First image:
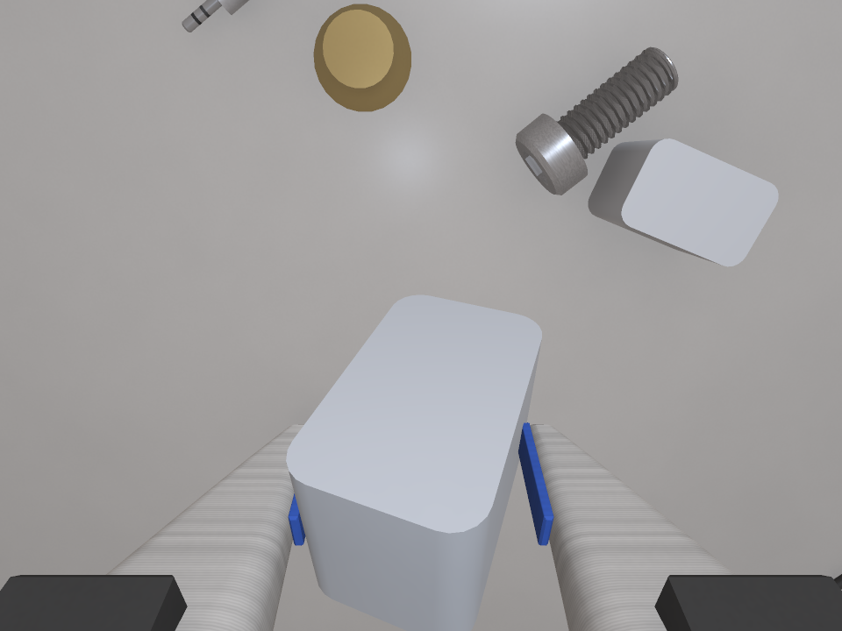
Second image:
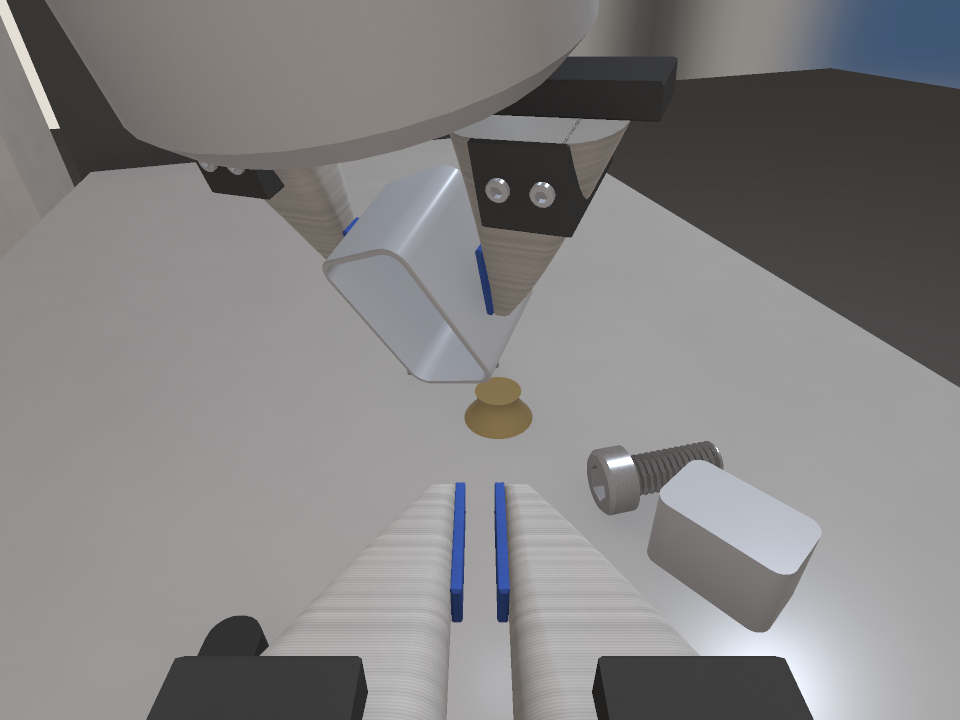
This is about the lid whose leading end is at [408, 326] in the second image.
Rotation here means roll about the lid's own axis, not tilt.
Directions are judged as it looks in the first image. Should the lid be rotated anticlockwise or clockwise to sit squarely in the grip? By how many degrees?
anticlockwise, 20.9°

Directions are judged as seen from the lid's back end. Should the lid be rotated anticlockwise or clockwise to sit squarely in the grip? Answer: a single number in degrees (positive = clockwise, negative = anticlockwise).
-20.9

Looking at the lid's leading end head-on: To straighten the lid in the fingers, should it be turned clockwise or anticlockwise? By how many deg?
clockwise, 20.9°

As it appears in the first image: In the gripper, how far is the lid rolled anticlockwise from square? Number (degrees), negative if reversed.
-20.9
